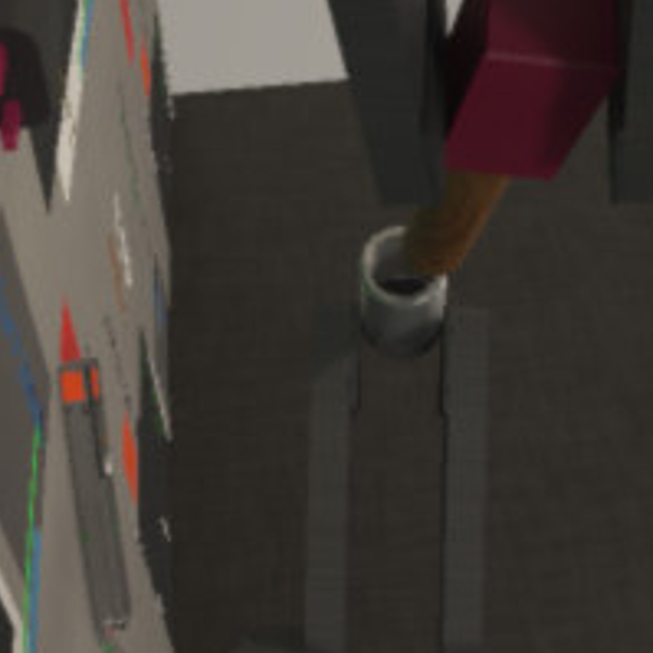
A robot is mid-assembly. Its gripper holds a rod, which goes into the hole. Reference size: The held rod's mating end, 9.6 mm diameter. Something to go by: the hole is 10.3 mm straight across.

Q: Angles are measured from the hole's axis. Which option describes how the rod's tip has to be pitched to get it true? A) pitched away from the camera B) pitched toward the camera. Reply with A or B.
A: B
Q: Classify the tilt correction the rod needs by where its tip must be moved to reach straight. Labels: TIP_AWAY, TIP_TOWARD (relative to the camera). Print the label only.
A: TIP_TOWARD
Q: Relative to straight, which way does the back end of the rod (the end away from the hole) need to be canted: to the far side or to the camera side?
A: Far side
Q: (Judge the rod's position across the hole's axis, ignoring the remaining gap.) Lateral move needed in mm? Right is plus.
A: -4.2 mm
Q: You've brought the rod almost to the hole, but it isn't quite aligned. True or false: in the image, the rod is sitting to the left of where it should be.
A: False
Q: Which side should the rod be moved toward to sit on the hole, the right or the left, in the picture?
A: left
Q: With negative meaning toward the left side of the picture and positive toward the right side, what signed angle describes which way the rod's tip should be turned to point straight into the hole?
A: +8°
